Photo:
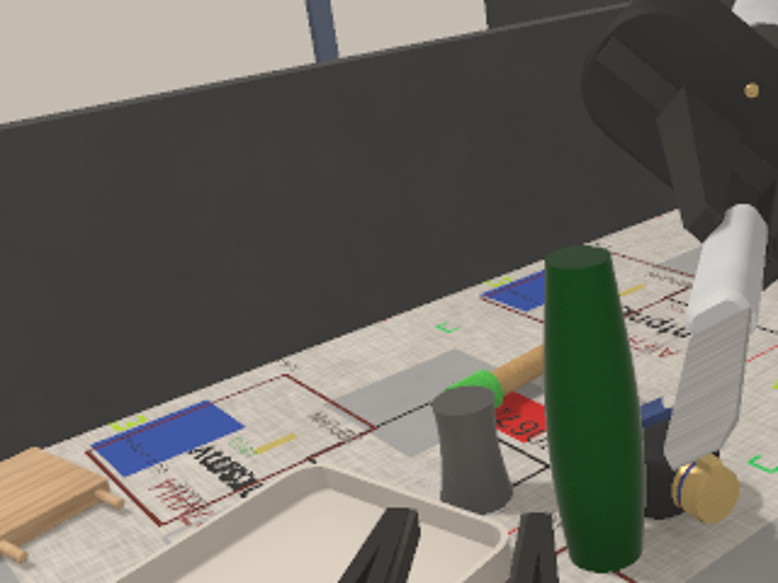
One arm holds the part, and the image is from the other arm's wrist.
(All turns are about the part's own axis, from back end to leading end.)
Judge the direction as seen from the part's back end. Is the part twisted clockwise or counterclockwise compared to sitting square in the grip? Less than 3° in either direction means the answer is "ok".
Counterclockwise
